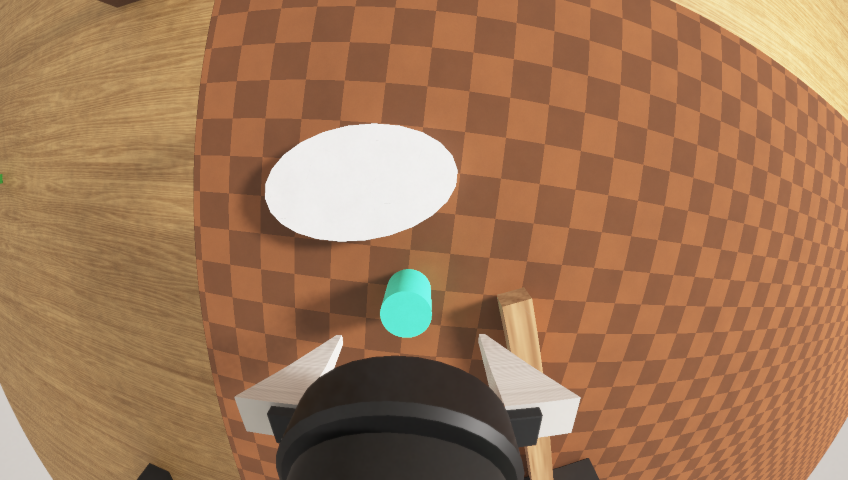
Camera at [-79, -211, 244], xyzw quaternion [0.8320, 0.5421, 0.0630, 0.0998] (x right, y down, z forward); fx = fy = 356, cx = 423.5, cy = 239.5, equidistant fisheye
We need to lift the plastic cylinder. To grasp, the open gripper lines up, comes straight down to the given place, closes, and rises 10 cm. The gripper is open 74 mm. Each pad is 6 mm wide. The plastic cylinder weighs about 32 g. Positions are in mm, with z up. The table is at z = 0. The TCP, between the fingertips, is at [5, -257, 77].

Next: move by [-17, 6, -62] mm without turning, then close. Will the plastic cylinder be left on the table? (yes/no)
yes
